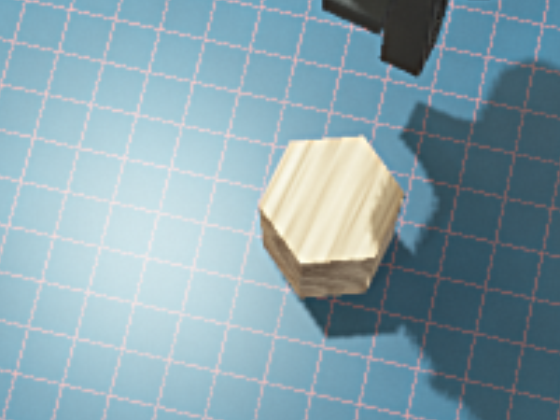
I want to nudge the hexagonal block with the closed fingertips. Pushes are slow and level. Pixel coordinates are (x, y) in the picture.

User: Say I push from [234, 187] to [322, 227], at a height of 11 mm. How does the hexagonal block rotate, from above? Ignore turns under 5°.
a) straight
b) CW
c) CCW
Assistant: a

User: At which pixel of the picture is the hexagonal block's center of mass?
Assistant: [329, 221]

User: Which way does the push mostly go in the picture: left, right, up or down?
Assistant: right
